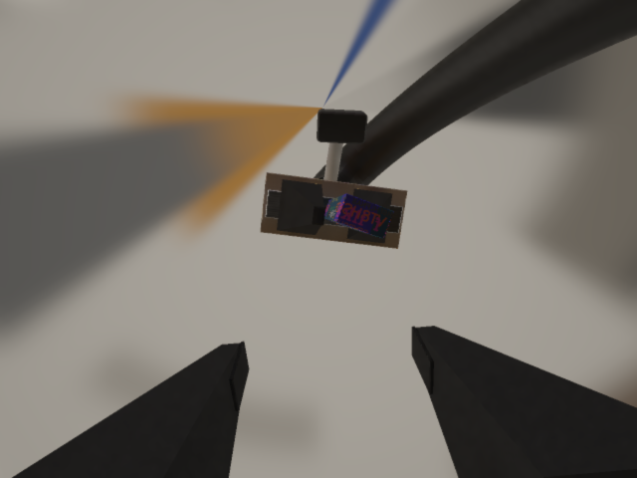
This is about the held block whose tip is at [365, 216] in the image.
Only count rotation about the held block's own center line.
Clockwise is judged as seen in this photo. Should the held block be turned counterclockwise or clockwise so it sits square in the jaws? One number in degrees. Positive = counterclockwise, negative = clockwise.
+13
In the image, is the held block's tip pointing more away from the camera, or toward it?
toward
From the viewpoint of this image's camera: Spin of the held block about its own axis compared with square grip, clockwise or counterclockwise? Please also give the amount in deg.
13 deg clockwise
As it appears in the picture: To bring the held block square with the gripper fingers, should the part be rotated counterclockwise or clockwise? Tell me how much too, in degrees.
13 deg counterclockwise
